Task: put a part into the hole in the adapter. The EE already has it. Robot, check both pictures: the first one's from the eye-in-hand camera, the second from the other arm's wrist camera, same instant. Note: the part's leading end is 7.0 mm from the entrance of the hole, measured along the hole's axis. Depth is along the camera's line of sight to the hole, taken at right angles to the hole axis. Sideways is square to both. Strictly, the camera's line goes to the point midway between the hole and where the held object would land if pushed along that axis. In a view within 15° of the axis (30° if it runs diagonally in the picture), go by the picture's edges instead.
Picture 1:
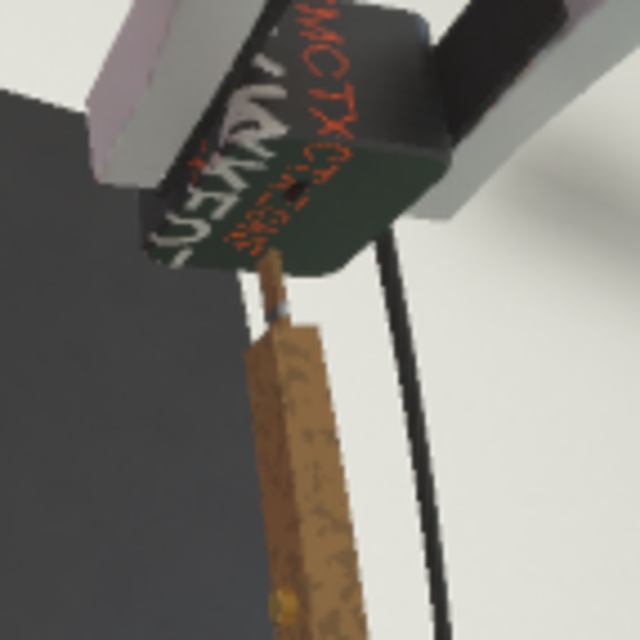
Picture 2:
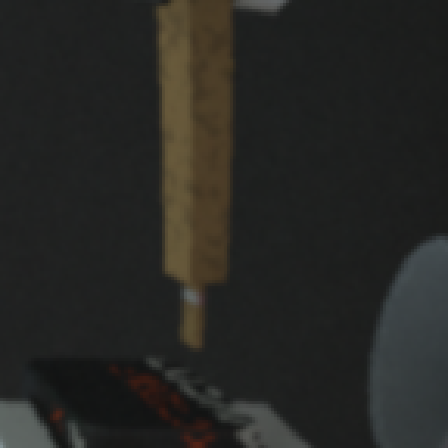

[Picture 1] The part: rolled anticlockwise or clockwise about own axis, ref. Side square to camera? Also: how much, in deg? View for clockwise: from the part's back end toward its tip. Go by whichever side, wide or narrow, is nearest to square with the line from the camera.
Unclear from this view: probably between 42.0° clockwise and 9.0° anticlockwise. A closer look or another angle would help.
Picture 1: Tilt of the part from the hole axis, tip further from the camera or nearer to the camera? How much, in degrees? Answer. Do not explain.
Nearer, 1.7°
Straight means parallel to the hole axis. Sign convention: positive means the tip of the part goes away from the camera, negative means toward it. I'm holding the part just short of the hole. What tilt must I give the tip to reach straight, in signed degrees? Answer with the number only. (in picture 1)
1.7
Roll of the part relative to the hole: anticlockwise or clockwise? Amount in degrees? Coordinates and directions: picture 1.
Hard to tell from this view: somewhere between 16.0° clockwise and 15.0° anticlockwise. I'd look again from closer, or from another side.
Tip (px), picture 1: x=267, y=257
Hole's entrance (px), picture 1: x=294, y=191
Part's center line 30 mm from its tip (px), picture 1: x=312, y=565
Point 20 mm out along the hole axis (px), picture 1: x=315, y=386
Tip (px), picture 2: x=192, y=344
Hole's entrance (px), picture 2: x=163, y=401
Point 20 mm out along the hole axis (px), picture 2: x=178, y=238
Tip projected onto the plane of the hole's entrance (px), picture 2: x=185, y=400
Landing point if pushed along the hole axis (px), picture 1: x=260, y=191
